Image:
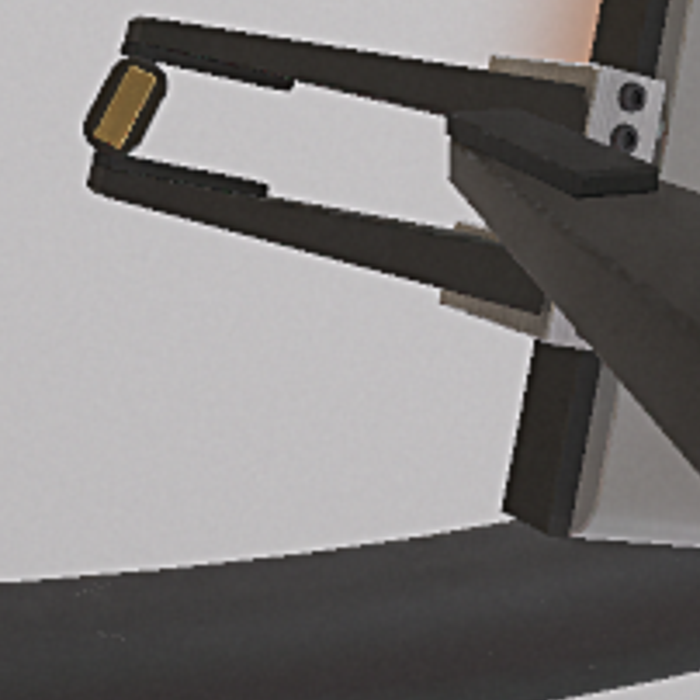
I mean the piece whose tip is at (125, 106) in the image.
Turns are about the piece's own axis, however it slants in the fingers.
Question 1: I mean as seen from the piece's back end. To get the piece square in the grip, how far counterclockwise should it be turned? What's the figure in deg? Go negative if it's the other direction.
-14
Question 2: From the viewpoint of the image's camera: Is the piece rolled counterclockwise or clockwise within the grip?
Clockwise
